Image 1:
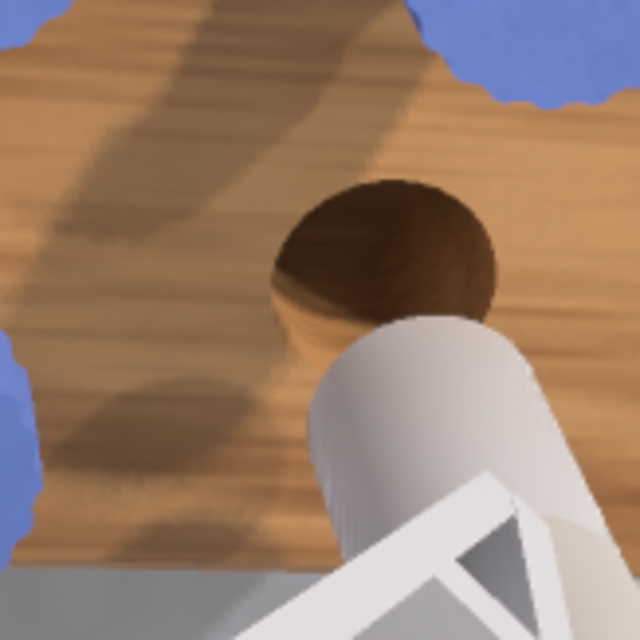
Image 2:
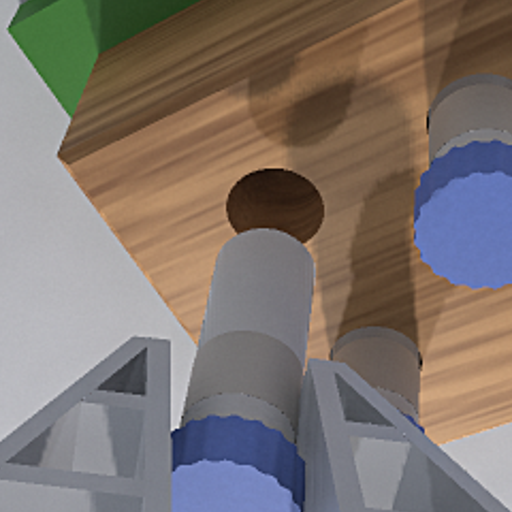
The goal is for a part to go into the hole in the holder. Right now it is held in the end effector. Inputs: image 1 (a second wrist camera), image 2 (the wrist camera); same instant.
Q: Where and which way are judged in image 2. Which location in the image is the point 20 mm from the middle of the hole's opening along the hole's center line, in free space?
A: x=258, y=307

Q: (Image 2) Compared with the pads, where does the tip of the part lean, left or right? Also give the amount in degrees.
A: right, 7 degrees

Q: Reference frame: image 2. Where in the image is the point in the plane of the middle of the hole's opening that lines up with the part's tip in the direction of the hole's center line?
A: x=276, y=204

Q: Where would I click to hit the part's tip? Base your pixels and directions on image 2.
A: x=266, y=265

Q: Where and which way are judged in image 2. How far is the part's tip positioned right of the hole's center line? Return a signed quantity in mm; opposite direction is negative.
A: 0

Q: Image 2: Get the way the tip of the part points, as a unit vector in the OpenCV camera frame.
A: [0.18, -0.62, 0.76]

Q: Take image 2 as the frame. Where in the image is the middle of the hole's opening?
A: x=274, y=210

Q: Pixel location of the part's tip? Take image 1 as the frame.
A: x=420, y=410

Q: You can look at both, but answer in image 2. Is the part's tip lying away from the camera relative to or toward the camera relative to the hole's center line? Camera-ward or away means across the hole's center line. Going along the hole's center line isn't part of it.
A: toward

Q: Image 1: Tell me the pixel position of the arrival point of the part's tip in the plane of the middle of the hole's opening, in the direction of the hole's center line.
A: x=373, y=293

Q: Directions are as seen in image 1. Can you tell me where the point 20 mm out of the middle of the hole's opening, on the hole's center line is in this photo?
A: x=461, y=472

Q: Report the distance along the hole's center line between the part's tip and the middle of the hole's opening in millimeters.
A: 13 mm

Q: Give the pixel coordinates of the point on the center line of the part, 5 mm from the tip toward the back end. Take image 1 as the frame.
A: x=440, y=461

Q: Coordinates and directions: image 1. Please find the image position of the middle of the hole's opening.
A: x=384, y=283
